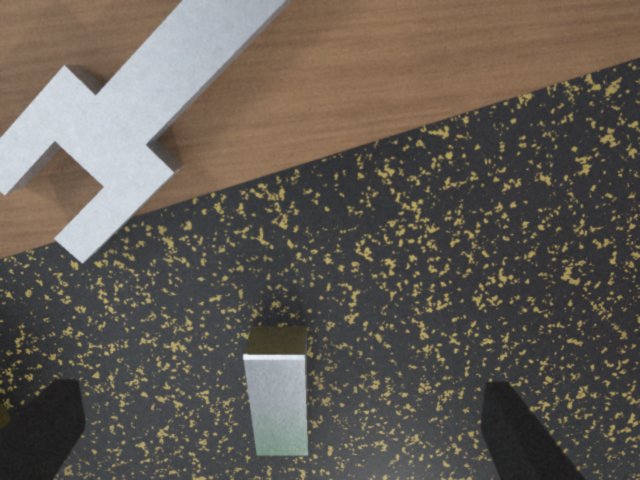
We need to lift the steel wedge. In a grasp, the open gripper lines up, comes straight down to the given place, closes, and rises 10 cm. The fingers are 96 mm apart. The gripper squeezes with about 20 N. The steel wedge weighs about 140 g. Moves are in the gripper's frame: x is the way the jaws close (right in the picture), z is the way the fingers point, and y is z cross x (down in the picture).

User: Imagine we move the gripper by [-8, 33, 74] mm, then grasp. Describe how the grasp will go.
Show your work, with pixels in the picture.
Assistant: Open fingertips: [158, 356] and [400, 357]
Their height above the table: 12 mm
Way in: clear.
The fingers overlap it by 10 mm from their tips.
Width at the pads: 22 mm
Once gripped, the pads press on it head-on.
Weight: about 140 g
Center of mass: [279, 385], 16 mm horizontally from the middle of where it's gripped
The pads can hold that.
Answer: It's held firmly, and lifts cleanly.

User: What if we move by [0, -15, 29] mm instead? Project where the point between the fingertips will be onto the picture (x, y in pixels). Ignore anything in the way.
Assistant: [288, 295]

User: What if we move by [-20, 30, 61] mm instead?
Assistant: [243, 369]
